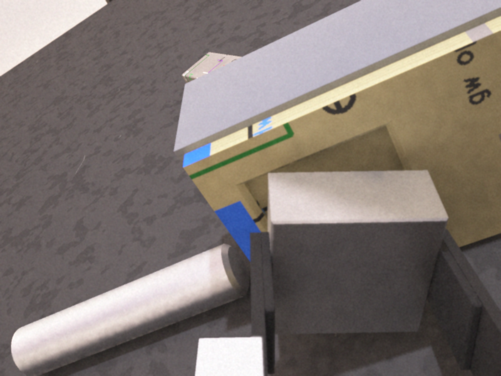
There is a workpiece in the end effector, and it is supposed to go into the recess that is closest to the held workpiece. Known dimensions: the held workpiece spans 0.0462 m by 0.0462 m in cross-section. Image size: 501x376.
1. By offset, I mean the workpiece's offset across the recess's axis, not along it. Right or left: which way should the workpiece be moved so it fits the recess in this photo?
right
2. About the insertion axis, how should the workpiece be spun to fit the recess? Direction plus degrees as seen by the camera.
CCW 26°
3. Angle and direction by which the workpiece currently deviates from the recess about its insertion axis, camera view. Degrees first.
26° clockwise
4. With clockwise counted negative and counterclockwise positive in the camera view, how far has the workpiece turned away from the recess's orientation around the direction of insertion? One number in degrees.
-26°
